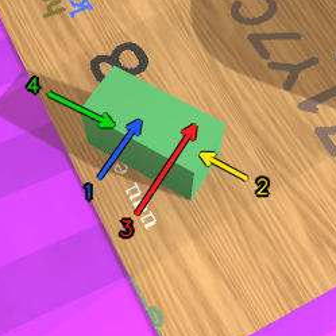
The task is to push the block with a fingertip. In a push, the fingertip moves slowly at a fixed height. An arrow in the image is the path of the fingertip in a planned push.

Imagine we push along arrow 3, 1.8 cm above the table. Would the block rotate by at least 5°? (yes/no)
yes

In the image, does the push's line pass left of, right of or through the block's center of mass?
Right of it

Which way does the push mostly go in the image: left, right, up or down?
up

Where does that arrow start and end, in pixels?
From [137, 213] to [194, 126]
